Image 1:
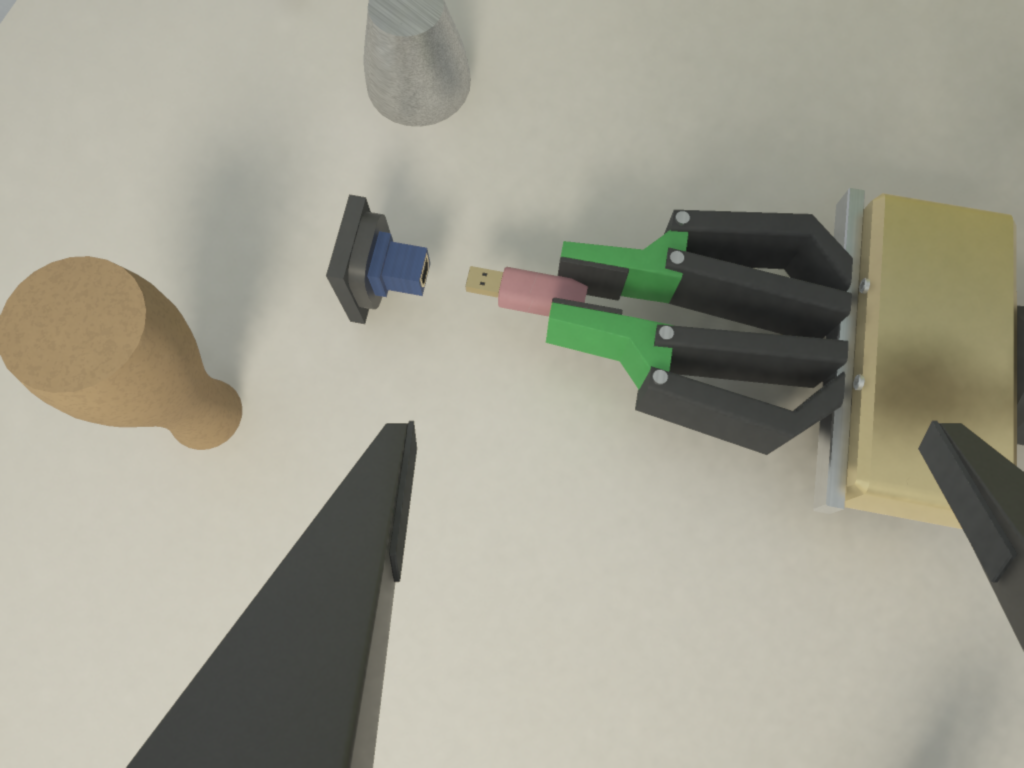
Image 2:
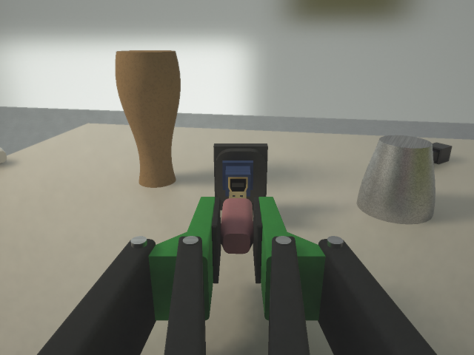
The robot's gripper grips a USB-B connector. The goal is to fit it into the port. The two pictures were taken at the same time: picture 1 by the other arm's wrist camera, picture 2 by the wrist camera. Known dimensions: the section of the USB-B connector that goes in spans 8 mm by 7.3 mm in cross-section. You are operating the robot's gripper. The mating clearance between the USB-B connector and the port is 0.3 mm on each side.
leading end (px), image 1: (468, 280)
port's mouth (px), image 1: (424, 272)
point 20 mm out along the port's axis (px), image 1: (480, 282)
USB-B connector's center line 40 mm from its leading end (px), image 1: (580, 301)
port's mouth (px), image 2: (237, 185)
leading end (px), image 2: (237, 198)
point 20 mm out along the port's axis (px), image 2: (238, 201)
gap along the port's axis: 16 mm
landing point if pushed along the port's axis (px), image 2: (237, 185)
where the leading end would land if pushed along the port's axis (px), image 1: (424, 272)

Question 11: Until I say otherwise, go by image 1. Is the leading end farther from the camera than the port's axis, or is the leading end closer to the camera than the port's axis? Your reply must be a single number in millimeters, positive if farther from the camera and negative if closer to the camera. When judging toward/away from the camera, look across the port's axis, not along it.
0
